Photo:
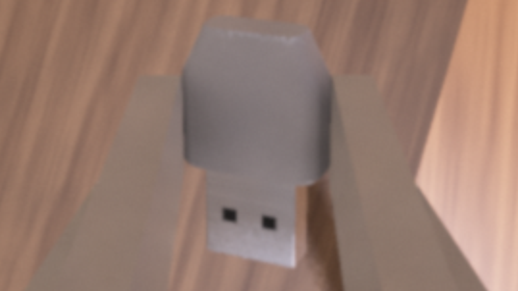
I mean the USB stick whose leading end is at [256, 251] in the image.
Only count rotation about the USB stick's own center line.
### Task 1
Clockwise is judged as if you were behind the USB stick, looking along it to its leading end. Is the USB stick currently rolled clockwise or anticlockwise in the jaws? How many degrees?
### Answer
clockwise, 22.6°

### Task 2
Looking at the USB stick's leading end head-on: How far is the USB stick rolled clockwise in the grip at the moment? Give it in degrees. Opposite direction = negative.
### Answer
-22.6

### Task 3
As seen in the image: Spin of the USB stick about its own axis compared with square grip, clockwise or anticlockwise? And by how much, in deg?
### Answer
clockwise, 22.6°
